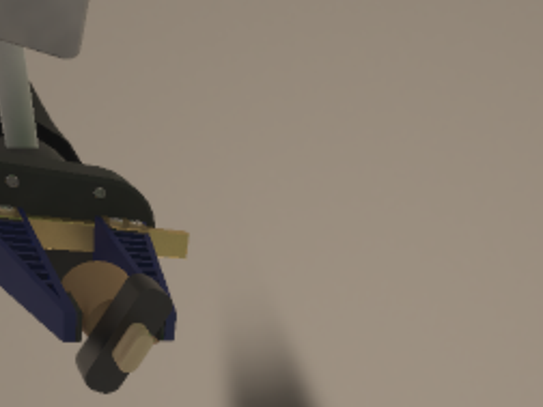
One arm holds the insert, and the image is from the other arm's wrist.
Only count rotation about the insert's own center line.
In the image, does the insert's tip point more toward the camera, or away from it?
toward
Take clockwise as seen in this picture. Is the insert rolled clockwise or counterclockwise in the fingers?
clockwise
